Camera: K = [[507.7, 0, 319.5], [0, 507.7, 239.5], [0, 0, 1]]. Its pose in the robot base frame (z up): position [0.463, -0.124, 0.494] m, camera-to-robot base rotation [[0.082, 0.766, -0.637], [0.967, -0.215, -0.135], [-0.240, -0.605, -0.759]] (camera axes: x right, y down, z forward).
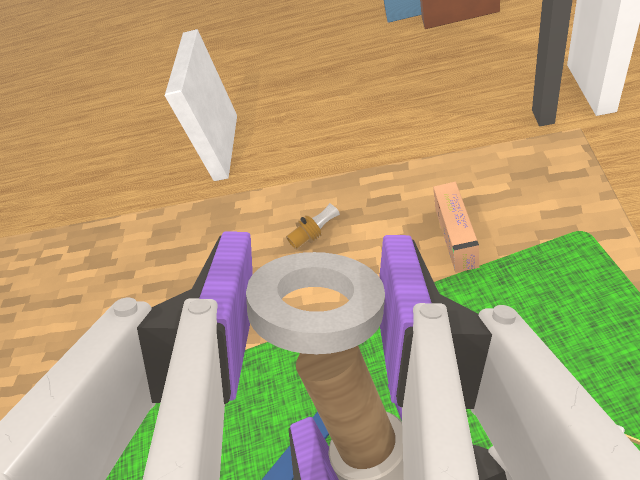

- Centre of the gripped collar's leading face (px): [315, 308]
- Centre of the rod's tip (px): [326, 355]
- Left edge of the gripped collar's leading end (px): [248, 319]
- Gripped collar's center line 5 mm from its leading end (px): [315, 292]
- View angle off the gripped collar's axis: 53°
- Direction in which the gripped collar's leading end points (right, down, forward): [-0.02, 0.87, 0.50]
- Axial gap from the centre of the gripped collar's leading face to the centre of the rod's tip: 1.52 cm
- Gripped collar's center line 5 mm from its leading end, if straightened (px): [308, 293]
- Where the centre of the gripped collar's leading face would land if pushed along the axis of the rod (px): [334, 350]
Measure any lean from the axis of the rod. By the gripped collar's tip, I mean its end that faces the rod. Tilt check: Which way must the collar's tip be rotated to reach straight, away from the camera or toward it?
The tip must be rotated 7° toward the camera.
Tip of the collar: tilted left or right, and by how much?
Left by 20°
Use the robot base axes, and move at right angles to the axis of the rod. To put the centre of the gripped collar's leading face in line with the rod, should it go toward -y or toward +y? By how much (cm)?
0.22 cm -y
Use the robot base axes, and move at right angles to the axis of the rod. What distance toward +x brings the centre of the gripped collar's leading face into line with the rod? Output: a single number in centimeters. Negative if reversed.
+0.13
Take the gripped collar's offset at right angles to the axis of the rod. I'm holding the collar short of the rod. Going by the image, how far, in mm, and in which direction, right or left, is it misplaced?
2.5 mm, right
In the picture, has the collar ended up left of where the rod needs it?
No
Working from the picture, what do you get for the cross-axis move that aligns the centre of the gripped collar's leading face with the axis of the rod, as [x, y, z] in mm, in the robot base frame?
[1.3, -2.2, 0.3]
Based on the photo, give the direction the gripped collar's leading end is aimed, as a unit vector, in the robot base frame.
[0.35, -0.27, -0.90]
